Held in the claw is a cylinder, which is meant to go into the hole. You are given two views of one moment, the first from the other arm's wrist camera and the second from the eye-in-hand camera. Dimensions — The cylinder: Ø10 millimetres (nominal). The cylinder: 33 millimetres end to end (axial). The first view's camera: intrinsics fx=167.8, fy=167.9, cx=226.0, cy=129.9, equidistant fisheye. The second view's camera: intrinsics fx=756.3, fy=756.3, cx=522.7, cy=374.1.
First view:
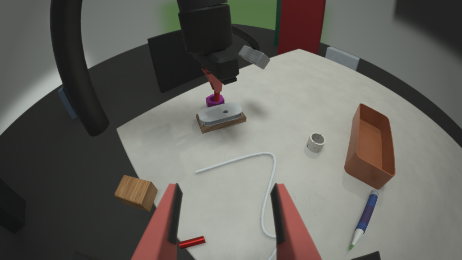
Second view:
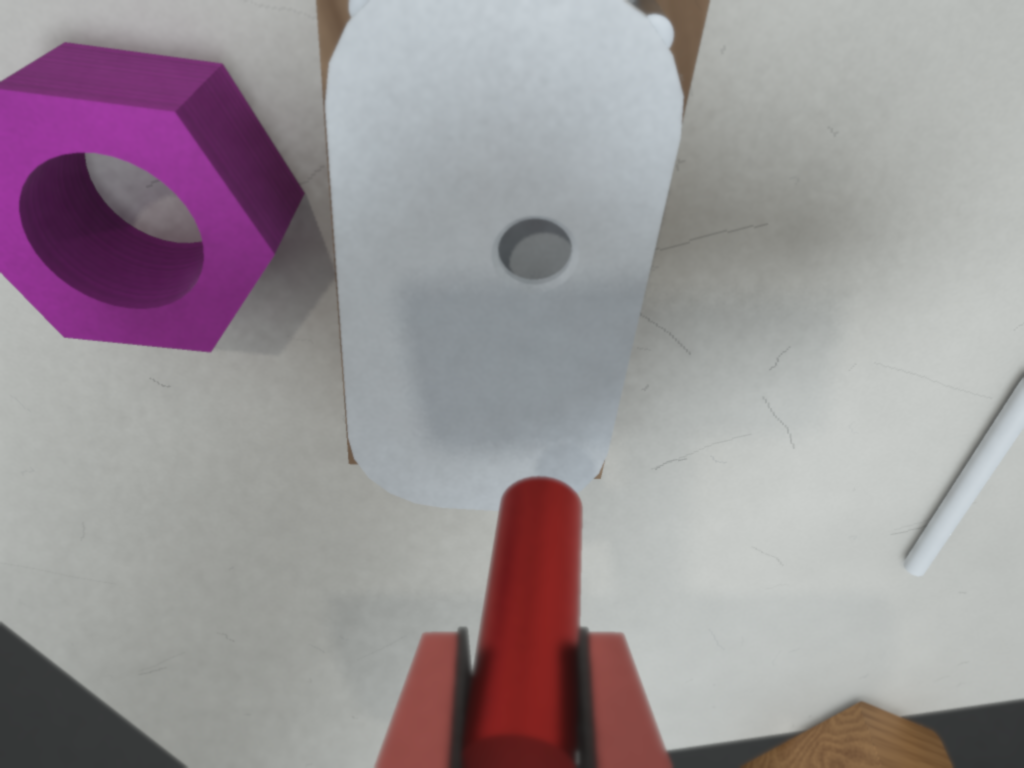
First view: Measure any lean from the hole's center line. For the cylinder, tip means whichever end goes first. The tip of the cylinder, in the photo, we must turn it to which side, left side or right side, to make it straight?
right
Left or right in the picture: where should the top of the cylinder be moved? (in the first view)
Left
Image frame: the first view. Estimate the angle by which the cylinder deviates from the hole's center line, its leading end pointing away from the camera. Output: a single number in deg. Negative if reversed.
-8
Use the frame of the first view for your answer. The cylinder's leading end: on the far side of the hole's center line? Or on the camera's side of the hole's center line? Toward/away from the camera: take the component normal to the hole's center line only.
Camera's side
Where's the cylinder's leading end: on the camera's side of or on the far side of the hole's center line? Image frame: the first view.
Camera's side
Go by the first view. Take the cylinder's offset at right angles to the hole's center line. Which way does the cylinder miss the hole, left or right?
left
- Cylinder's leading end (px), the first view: (216, 100)
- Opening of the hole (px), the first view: (225, 111)
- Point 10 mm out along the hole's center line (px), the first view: (225, 107)
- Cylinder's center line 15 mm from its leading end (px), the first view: (217, 93)
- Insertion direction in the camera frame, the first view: [0.03, 0.72, 0.69]
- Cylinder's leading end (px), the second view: (541, 508)
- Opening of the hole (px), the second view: (535, 255)
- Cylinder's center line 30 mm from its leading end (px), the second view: (519, 740)
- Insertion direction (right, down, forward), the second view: [-0.01, -0.63, 0.78]
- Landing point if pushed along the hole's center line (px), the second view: (535, 351)
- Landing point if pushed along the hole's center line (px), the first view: (217, 114)
